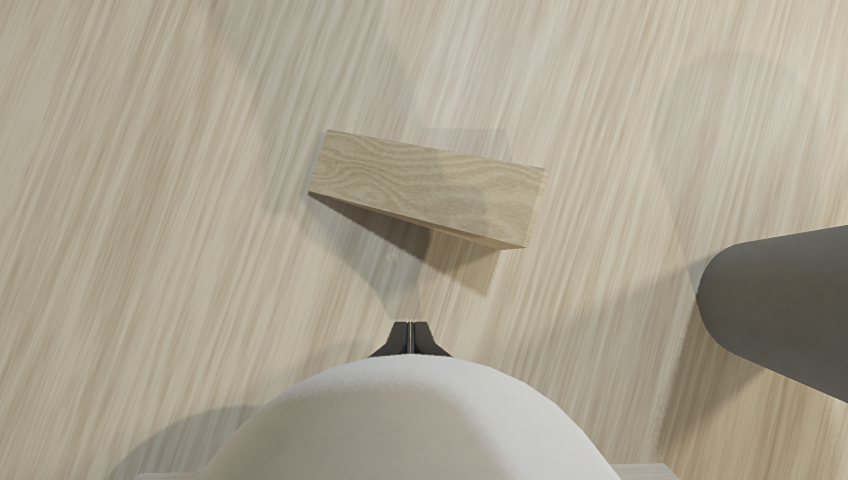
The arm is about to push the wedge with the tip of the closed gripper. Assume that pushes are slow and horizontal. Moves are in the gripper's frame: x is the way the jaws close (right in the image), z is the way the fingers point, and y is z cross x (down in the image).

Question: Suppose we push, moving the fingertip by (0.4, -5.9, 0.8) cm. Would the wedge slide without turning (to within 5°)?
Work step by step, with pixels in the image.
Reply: The push goes from (410, 335) to (421, 203).
In the image, it goes mostly up.
The center of mass is at (444, 194).
The push's line passes left of the center of mass.
Pushing up, left of the center of mass, turns it clockwise.
Answer: No
